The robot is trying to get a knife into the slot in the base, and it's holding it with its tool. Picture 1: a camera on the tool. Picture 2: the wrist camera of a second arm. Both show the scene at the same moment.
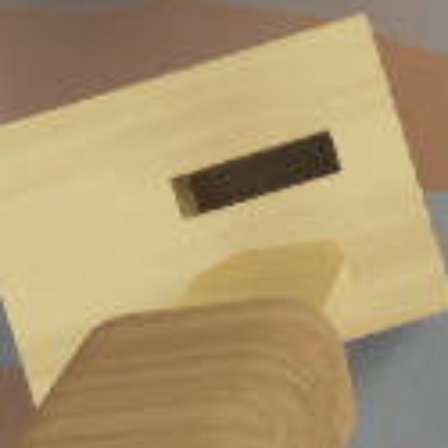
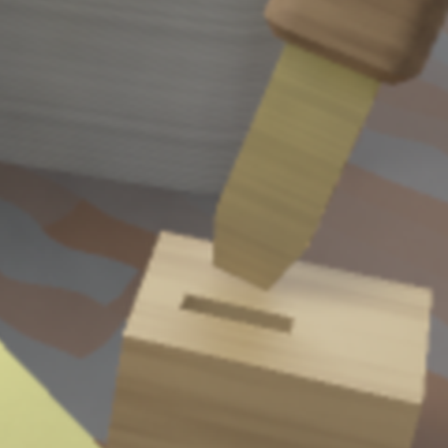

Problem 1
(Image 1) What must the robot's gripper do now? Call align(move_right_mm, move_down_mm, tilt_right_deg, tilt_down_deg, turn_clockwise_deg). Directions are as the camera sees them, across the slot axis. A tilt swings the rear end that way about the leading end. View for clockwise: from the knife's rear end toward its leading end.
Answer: align(-2.9, -6.8, 7, -16, -9)
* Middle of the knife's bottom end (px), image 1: [287, 251]
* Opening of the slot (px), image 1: [255, 174]
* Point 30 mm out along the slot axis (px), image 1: [233, 179]
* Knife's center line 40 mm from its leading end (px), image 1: [203, 412]
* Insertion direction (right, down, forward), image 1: [0.06, -0.05, 1.00]
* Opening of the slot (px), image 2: [237, 313]
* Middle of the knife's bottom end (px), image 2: [240, 277]
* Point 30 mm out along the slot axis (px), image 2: [275, 118]
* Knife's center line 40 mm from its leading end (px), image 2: [356, 11]
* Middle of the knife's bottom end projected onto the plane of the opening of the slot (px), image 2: [239, 283]
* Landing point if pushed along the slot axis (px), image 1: [288, 250]

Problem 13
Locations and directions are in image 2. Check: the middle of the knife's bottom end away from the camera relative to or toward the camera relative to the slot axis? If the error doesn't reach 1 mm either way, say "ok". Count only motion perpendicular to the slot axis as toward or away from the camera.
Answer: Away

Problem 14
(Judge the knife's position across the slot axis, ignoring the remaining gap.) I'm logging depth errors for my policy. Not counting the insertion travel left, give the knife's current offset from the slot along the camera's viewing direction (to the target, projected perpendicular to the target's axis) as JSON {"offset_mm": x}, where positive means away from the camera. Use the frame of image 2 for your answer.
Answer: {"offset_mm": 7}
